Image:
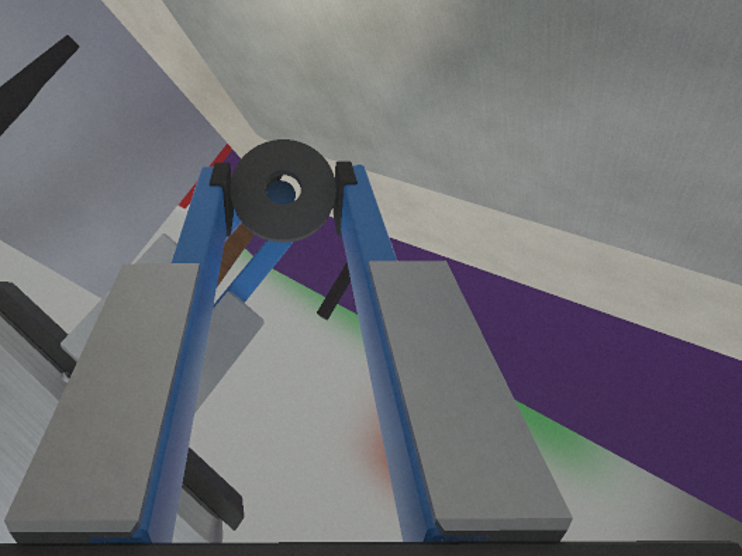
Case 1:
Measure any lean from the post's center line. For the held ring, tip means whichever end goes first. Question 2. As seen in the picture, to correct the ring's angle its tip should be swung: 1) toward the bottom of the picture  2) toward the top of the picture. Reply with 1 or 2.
2
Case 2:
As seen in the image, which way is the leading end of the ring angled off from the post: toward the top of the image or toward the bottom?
bottom
